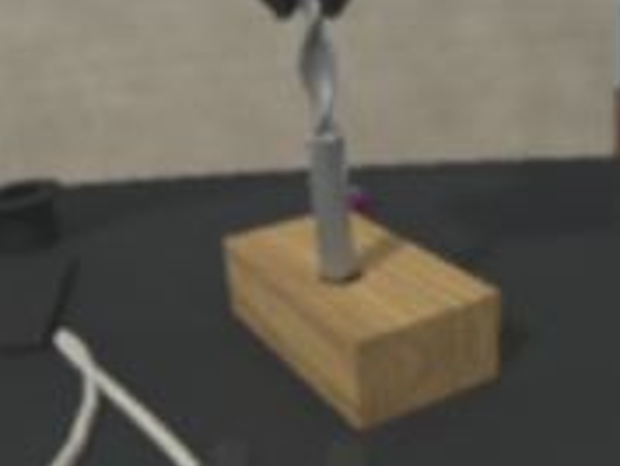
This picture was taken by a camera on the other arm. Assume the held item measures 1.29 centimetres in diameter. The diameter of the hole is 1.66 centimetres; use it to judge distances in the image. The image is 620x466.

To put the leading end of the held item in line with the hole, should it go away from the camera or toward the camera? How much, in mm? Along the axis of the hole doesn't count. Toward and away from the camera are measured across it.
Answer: Unclear from this view: probably between 8 mm toward and 6 mm away. A closer look or another angle would help.
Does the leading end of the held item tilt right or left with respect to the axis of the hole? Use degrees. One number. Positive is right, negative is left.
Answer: 1
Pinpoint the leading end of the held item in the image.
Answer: (337, 274)
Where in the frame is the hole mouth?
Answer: (341, 275)
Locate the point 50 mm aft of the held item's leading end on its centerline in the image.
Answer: (325, 141)
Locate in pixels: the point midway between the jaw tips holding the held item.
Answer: (314, 8)
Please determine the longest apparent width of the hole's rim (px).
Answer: 45 px
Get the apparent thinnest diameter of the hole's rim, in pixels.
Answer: 19 px
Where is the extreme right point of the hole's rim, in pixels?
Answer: (363, 274)
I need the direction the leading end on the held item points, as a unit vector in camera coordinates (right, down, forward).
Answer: [0.11, 0.92, 0.38]
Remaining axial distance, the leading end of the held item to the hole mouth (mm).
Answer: 2 mm
